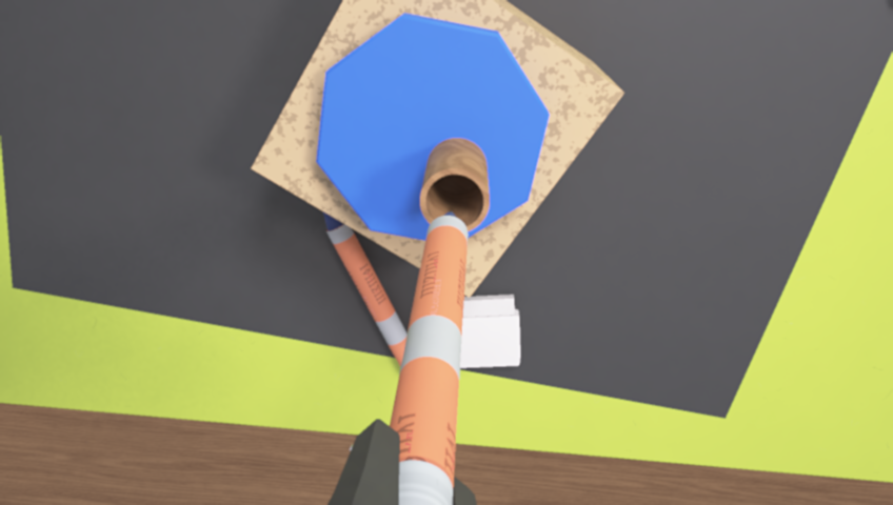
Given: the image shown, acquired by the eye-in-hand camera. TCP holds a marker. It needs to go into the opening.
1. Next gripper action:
It's lined up and straight, so slide it straight in.
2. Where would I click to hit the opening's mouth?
(454, 201)
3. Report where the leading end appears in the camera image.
(450, 212)
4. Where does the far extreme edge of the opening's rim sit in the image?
(453, 228)
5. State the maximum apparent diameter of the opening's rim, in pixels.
58 px
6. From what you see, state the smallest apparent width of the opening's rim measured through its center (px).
54 px
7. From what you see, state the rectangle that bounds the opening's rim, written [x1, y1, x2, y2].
[425, 174, 484, 228]
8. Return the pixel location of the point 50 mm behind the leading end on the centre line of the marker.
(441, 284)
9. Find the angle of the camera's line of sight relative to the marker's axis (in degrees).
22°
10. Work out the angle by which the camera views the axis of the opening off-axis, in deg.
20°
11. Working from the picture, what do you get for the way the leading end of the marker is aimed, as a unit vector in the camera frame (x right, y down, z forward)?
[0.05, -0.42, 0.91]
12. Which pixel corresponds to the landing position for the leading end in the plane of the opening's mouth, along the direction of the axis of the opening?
(450, 205)
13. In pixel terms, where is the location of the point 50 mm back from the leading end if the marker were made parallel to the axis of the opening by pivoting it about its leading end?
(445, 283)
